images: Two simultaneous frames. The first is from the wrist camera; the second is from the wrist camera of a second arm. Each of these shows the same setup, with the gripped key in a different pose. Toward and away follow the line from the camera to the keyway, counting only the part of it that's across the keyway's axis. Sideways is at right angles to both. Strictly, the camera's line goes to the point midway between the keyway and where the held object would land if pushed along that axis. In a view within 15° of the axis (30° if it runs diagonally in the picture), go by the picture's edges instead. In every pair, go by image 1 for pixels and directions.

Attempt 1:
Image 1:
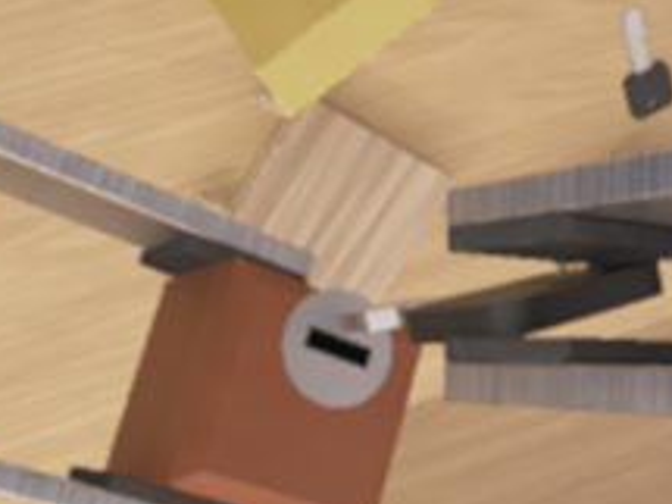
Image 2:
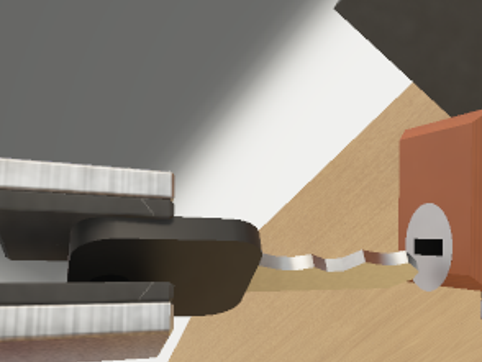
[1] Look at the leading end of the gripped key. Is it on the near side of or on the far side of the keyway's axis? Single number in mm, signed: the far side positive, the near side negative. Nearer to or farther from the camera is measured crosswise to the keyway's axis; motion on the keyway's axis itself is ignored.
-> 1.5

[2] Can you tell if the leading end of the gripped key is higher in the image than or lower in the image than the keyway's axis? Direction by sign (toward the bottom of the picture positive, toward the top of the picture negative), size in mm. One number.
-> -3.1

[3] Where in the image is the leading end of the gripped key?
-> (355, 318)

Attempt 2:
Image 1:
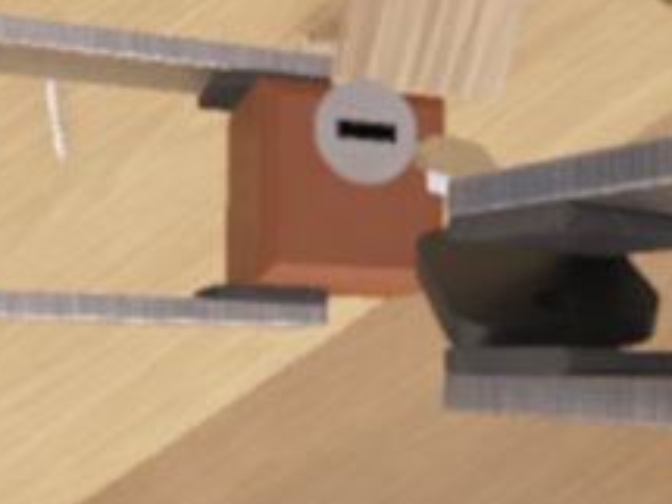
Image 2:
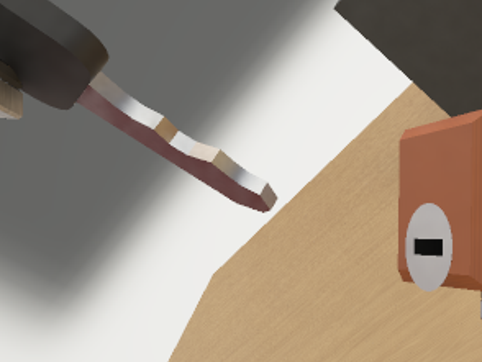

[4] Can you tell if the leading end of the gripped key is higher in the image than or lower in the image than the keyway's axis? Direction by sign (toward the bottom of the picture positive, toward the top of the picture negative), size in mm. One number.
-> 6.0

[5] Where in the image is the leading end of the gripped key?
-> (440, 144)

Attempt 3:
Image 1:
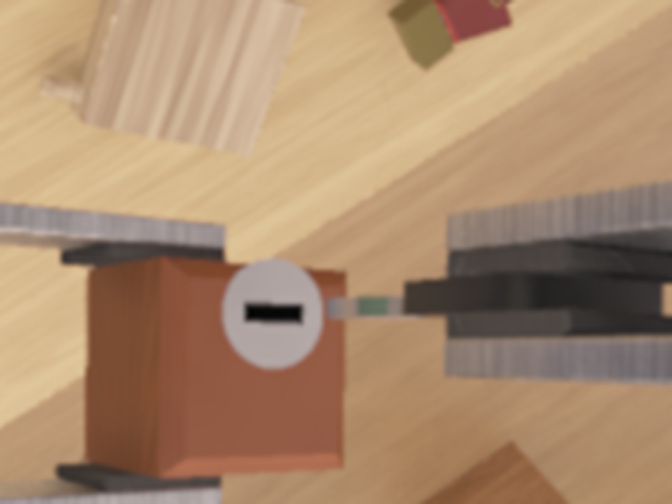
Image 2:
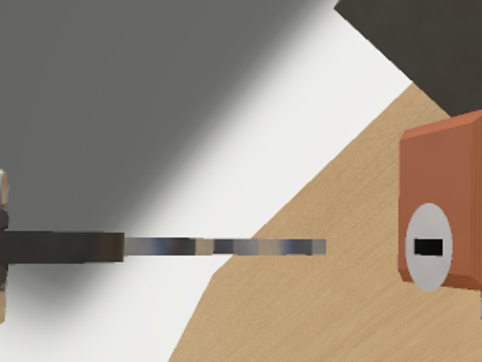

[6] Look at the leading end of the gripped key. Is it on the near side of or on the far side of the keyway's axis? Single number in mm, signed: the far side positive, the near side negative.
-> 0.0

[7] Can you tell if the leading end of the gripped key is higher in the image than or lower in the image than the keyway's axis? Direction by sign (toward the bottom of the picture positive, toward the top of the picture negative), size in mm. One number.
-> 0.0

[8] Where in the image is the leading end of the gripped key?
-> (342, 309)

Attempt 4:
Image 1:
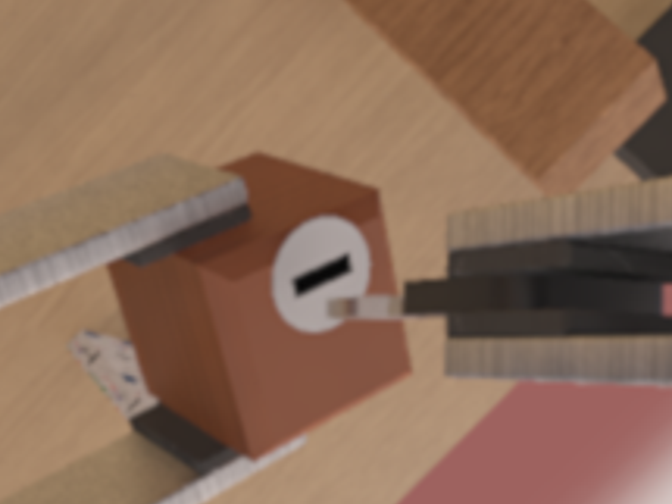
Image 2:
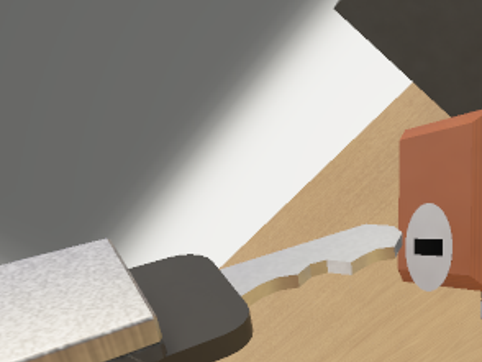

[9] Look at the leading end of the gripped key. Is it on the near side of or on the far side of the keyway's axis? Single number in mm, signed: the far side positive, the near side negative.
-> -0.5

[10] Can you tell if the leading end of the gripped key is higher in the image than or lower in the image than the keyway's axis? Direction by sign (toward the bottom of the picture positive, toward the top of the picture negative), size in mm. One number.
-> 2.8

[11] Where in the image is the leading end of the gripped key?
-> (342, 309)

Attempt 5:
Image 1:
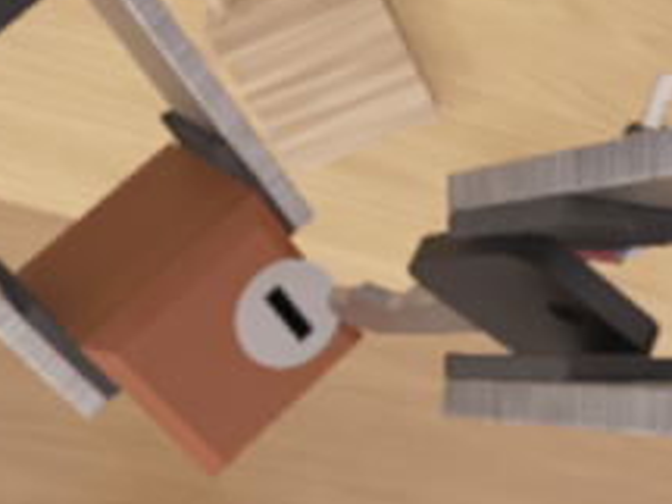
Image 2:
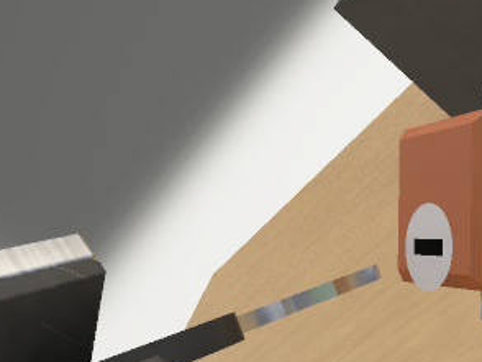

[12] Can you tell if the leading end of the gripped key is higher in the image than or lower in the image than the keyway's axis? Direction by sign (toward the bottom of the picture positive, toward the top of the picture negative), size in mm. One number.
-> -4.1

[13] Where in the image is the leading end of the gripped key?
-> (342, 310)

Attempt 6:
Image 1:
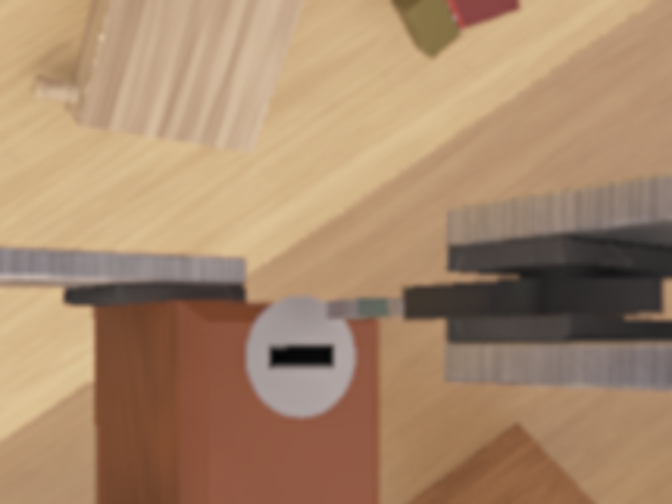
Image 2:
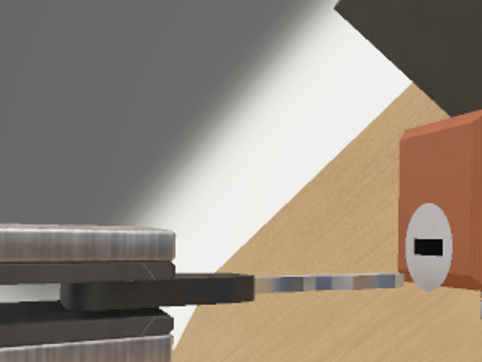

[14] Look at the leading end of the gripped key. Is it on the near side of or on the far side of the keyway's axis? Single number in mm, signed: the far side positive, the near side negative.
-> 4.0

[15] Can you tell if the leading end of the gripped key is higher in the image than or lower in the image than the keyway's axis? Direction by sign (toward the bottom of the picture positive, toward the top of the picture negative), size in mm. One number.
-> -5.2

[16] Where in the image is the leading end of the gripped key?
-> (342, 309)
